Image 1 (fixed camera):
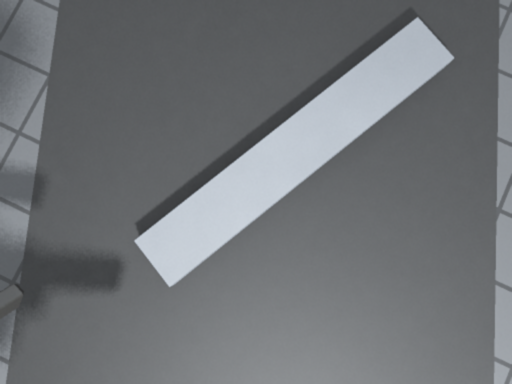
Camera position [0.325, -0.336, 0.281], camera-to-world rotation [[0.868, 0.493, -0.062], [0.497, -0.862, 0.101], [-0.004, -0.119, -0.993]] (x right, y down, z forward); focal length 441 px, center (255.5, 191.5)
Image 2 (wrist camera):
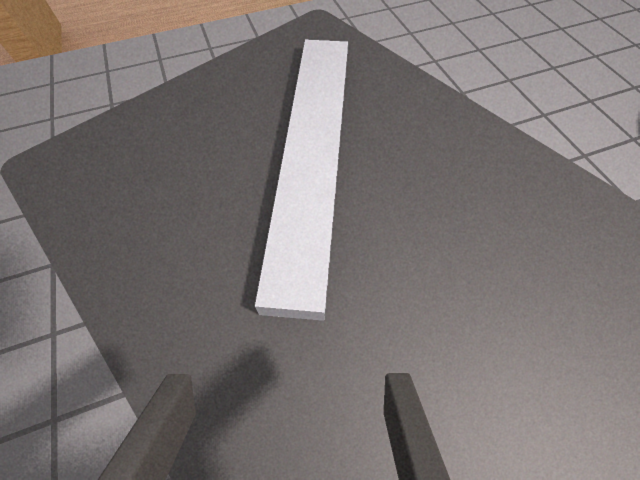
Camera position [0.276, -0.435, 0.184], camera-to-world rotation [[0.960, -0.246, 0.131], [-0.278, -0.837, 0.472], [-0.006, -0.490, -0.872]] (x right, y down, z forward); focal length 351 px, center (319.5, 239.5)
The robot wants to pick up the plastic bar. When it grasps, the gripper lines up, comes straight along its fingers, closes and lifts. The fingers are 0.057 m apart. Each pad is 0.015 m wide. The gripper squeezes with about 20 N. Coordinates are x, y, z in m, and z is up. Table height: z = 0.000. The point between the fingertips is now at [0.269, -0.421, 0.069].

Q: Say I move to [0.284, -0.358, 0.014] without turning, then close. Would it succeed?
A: Yes
